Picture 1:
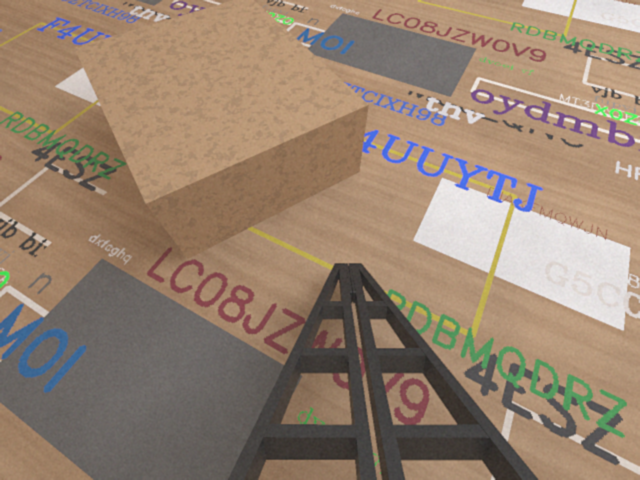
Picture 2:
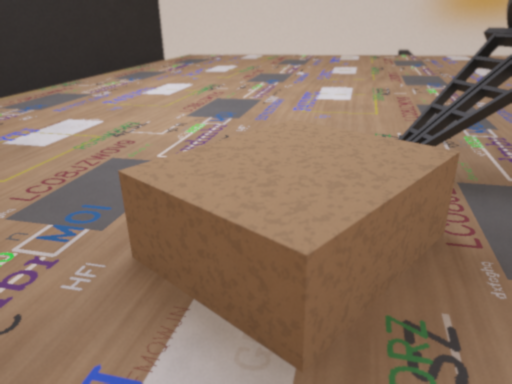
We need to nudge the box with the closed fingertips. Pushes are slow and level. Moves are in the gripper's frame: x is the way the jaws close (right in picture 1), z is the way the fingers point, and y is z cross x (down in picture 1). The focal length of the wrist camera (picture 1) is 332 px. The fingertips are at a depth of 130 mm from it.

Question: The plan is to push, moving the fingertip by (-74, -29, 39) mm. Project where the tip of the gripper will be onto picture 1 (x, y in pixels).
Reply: (186, 174)

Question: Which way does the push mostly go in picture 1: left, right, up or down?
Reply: left

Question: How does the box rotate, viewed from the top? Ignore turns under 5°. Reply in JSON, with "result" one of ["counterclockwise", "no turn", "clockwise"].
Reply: {"result": "clockwise"}

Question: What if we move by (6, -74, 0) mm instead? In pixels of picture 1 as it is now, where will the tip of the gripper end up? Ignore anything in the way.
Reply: (373, 51)

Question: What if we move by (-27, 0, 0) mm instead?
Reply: (278, 268)

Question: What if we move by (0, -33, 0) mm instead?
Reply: (350, 186)

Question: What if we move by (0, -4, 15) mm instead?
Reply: (345, 244)
